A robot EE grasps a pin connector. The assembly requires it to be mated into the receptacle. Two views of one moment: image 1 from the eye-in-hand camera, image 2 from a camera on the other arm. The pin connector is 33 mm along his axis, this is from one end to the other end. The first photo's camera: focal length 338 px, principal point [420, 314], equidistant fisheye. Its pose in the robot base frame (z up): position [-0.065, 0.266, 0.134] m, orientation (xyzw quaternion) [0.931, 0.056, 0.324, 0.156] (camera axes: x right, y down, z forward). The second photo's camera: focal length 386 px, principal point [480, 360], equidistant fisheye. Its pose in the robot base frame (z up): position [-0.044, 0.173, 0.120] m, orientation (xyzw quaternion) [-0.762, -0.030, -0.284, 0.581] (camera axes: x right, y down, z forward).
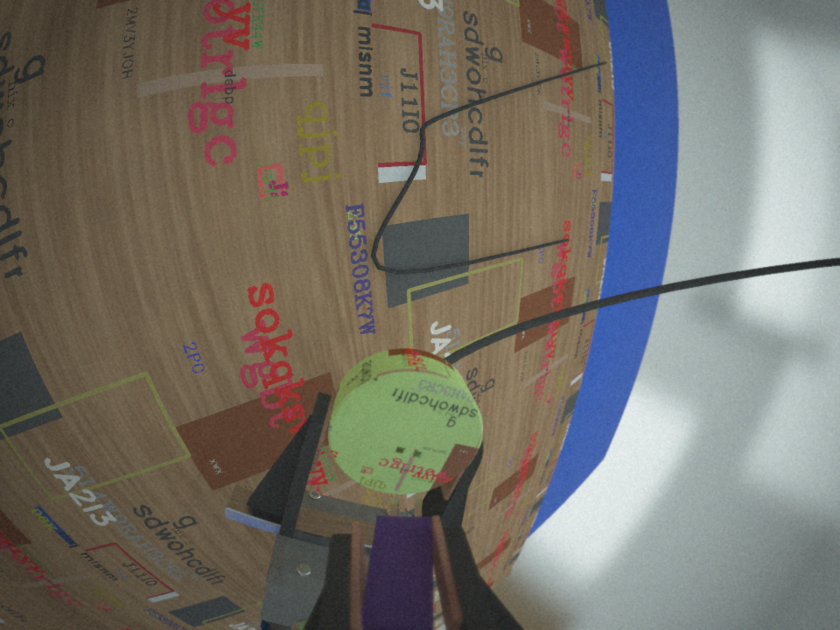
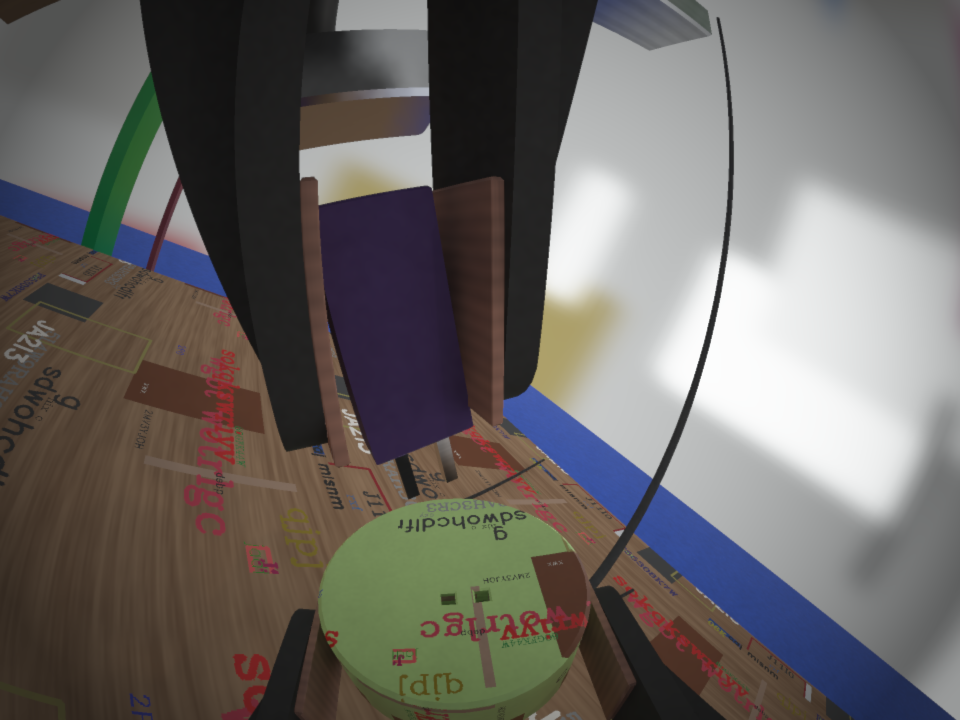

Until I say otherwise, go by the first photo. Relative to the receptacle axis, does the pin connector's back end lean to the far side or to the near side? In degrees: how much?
near side, 2 degrees
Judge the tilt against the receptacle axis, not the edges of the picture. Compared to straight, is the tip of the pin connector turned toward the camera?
No
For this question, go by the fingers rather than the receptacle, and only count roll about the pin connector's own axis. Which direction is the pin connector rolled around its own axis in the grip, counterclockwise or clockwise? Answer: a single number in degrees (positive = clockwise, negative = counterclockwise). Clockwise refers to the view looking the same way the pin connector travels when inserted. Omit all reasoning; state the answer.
0
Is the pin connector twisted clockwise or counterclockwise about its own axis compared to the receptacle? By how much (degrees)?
counterclockwise, 22 degrees
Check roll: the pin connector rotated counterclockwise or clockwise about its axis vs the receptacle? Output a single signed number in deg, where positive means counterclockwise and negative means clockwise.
22
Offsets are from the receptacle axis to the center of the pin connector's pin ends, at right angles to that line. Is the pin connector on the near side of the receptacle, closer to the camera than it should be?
Yes
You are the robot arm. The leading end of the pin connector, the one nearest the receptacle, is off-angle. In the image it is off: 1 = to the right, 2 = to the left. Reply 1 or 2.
1
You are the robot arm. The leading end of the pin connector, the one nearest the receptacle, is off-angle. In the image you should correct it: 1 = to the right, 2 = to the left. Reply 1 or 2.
2
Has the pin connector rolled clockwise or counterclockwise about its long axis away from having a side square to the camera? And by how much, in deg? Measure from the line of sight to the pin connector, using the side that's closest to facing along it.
counterclockwise, 5 degrees
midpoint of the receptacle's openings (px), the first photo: [408, 452]
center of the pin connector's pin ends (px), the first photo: [407, 500]
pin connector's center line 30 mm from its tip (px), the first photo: [398, 620]
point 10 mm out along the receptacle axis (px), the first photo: [412, 477]
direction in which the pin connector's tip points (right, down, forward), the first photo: [0.02, -0.25, 0.97]
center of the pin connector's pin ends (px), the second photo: [431, 485]
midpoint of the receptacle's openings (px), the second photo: [465, 596]
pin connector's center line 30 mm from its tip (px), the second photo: [368, 225]
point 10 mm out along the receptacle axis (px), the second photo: [462, 554]
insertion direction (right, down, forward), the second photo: [0.01, 0.94, 0.34]
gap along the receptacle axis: 20.8 mm
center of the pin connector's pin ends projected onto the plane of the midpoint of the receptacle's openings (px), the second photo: [442, 588]
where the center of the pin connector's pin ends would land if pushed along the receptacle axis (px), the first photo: [400, 444]
